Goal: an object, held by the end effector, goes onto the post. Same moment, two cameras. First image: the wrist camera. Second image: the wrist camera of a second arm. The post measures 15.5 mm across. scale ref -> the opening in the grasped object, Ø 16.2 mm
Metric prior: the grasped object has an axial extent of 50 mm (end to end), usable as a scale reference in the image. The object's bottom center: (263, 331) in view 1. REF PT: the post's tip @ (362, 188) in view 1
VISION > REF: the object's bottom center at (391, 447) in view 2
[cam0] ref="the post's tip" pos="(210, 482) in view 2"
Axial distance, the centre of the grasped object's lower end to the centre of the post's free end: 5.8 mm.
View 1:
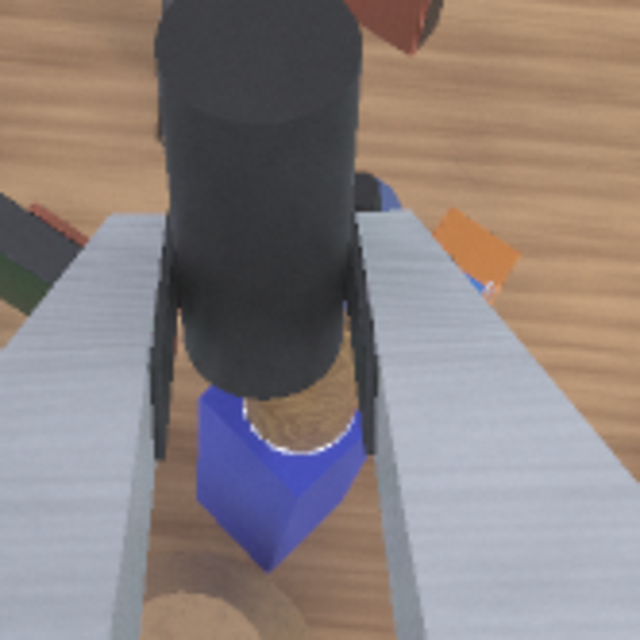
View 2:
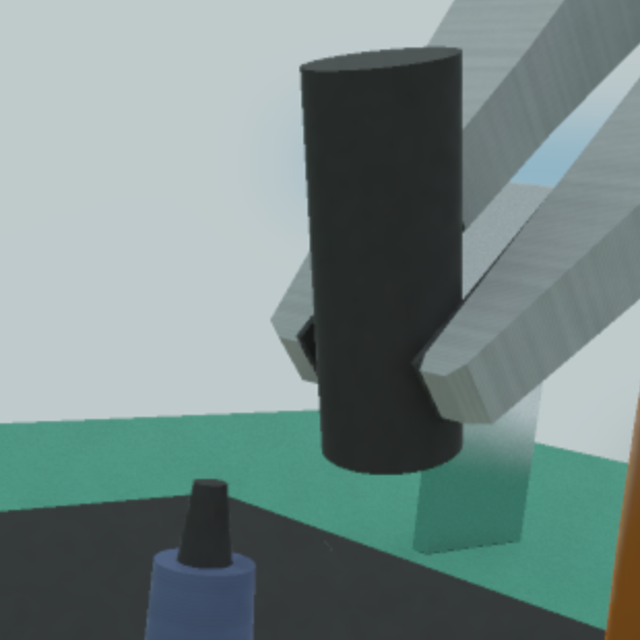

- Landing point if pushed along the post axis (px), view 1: (261, 344)
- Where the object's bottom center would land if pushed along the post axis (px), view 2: (386, 488)
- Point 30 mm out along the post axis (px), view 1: (393, 85)
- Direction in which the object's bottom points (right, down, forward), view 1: [-0.04, 0.57, 0.82]
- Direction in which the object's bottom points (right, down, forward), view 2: [0.11, 0.89, 0.44]
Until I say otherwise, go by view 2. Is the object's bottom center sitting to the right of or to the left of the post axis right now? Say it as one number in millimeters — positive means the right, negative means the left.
+23.8
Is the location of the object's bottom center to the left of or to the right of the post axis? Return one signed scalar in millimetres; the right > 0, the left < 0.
+23.8
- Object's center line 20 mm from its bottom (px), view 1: (262, 233)
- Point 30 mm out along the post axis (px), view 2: (227, 254)
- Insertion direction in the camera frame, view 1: [-0.11, 0.34, 0.94]
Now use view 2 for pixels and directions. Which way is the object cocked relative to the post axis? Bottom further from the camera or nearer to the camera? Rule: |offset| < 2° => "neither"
Further
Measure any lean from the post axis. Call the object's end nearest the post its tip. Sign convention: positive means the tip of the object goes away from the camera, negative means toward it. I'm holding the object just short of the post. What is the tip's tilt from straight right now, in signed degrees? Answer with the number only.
13.2
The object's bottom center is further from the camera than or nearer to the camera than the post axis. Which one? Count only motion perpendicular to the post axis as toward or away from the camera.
Further
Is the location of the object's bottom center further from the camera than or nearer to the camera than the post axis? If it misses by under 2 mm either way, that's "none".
Further
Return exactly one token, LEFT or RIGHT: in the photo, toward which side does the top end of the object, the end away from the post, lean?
LEFT
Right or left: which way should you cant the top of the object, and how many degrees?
Right, 8.3 degrees
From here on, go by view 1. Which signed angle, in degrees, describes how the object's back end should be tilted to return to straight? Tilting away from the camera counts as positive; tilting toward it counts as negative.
-14.1°
